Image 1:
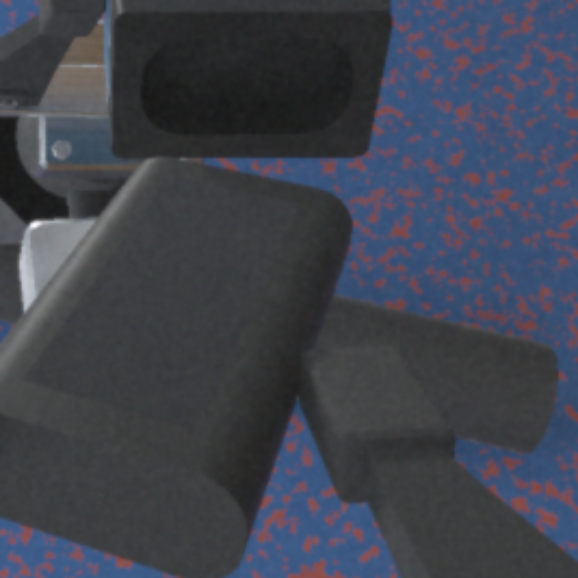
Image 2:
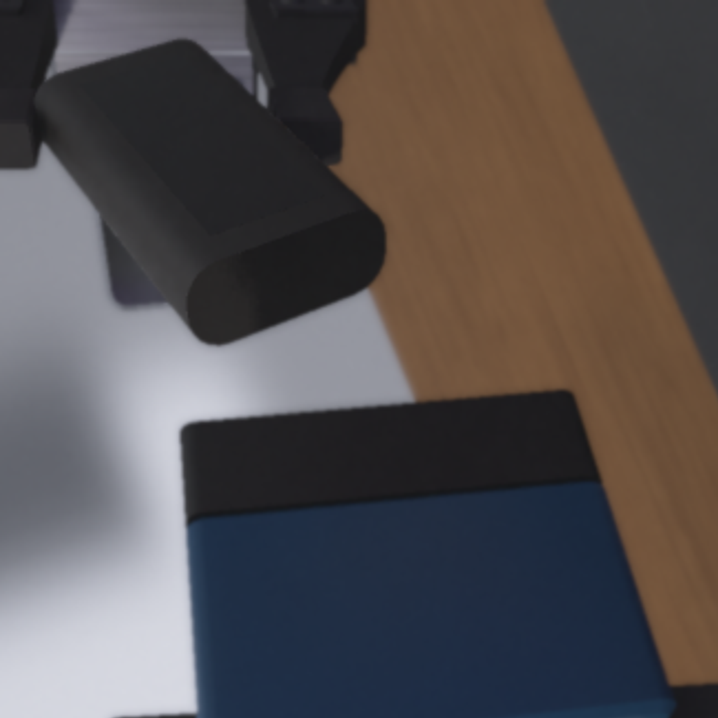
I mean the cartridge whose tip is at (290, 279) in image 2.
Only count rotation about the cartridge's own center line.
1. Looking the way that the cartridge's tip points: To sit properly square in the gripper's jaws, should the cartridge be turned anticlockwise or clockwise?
Anticlockwise
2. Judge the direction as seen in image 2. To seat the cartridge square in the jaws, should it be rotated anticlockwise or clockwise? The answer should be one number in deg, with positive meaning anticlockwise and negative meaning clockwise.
-5.4
